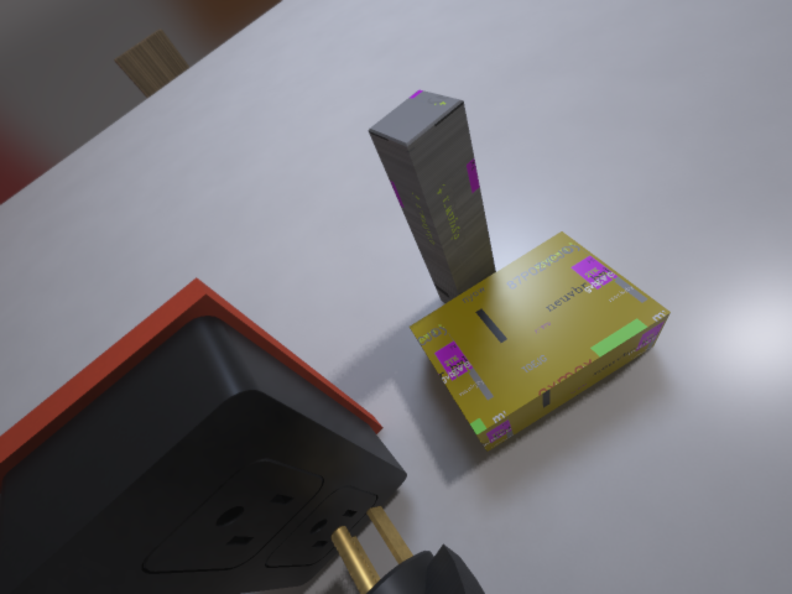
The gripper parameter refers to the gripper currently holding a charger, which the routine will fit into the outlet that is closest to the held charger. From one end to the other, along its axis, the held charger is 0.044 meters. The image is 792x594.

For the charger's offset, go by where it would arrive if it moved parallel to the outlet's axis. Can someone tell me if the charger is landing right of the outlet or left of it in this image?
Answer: It's landing right of it.
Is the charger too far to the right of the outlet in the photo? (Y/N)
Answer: Y
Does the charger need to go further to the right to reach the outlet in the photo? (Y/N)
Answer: N
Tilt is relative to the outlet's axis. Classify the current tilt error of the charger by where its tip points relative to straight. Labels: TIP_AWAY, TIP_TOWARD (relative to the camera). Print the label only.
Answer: TIP_TOWARD
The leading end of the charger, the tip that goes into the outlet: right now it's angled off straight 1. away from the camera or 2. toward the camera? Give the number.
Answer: 2
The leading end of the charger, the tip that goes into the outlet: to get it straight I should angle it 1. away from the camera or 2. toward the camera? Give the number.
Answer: 1
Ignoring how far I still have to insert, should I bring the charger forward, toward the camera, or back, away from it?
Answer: I should bring it back.
